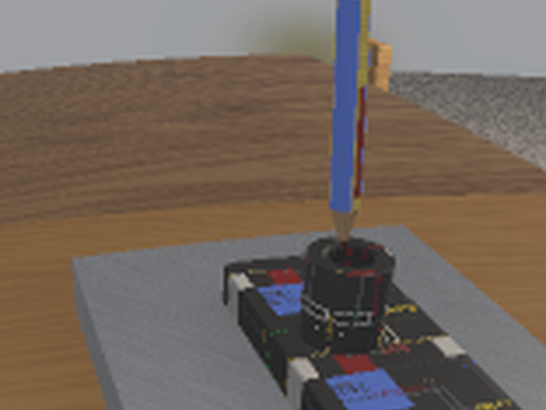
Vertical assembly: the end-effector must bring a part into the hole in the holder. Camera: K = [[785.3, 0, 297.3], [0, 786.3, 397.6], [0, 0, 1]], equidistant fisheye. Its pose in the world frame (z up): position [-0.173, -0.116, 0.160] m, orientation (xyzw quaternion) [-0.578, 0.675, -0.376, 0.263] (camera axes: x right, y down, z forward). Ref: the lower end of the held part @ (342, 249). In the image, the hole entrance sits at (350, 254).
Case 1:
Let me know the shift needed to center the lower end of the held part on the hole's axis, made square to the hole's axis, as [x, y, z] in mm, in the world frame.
[-1.3, -2.2, 0.0]
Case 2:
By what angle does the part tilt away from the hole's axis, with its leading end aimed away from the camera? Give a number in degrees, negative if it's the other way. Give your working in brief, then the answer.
If it were straight, the part would be seen about 66° from end-on
It's seen about 63° from end-on
Its upper end leans 66 - 63 = 3° toward the camera, so its leading end points away from the camera
Final answer: 3
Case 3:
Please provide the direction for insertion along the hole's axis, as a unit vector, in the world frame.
[0.00, 0.00, -1.00]
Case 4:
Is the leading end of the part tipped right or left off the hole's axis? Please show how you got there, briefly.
Leading end at (342, 249)
50 mm back along its center line: (350, 85)
If it were straight, that would be at (361, 84)
The difference has a component of 10.9 px left
At about 3.74 px/mm, that's 10.9 / 3.74 = 2.9 mm
Its upper end leans asin(2.9 / 50) = 3° that way, so its leading end points right
Final answer: right
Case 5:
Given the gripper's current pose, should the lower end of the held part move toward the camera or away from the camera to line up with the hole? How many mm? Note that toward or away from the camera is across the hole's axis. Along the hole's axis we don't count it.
Hard to tell from this view: probably between 6.0 mm toward and 5.0 mm away. A closer look or another angle would help.
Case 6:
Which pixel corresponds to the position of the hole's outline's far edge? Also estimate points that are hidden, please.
(351, 245)
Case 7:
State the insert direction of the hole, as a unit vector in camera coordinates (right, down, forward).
[-0.08, 0.81, 0.58]
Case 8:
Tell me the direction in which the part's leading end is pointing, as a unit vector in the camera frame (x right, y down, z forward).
[-0.02, 0.78, 0.62]
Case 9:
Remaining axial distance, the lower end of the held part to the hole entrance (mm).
1.2 mm
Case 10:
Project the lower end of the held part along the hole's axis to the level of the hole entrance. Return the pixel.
(342, 253)
